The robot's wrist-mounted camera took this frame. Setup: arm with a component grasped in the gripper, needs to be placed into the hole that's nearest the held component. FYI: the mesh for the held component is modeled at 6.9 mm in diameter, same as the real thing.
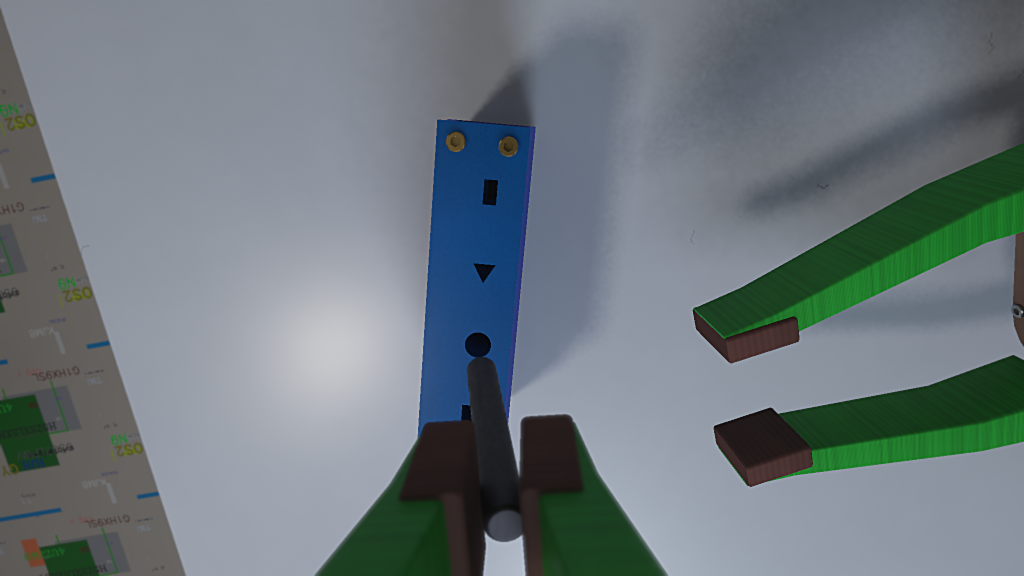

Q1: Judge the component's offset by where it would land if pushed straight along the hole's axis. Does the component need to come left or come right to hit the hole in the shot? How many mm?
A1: Left, 2.3 mm
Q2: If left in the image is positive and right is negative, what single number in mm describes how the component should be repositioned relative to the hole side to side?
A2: +2.3 mm
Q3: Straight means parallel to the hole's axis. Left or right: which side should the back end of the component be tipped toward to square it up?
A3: Left
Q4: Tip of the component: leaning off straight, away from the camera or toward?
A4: Toward
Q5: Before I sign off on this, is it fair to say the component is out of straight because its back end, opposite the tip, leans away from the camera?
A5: Yes
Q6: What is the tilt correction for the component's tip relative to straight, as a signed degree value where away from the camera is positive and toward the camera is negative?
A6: +3°
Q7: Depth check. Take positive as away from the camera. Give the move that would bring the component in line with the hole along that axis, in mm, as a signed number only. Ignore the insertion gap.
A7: +6.0
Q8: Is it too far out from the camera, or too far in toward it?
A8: Too far in toward the camera, 6.0 mm.
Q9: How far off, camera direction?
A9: 6.0 mm too close to the camera.
